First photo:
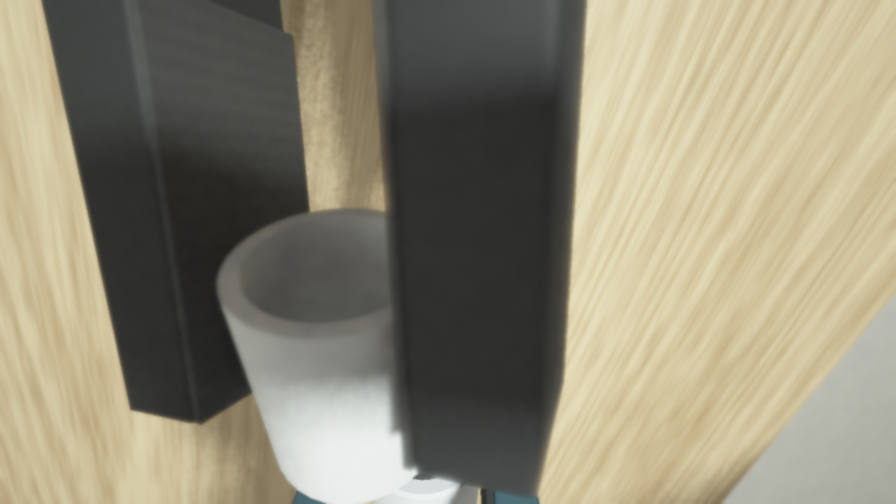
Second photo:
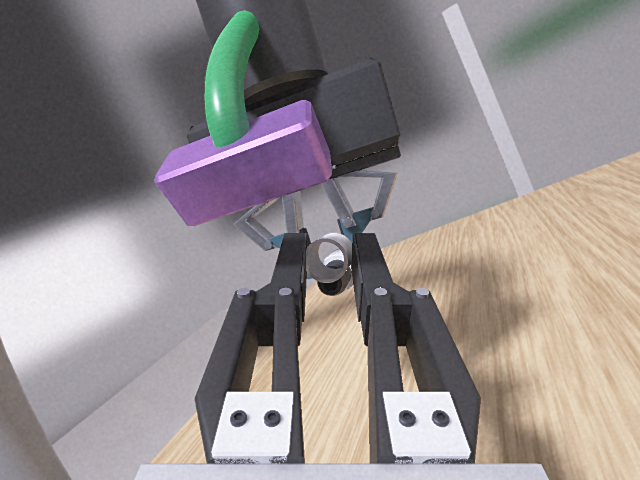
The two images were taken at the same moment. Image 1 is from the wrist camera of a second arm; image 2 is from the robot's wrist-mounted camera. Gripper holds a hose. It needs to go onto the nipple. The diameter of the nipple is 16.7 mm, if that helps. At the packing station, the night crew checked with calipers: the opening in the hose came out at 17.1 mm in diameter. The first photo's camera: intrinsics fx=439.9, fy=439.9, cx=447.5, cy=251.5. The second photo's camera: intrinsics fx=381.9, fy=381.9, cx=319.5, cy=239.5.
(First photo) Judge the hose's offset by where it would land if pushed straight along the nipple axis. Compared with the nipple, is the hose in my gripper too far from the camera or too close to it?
It's too close to the camera.

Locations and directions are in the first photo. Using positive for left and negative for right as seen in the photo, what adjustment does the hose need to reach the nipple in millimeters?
-9.7 mm

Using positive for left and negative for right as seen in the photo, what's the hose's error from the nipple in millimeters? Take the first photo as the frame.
+9.7 mm

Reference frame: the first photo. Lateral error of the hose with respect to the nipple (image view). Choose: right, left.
Left
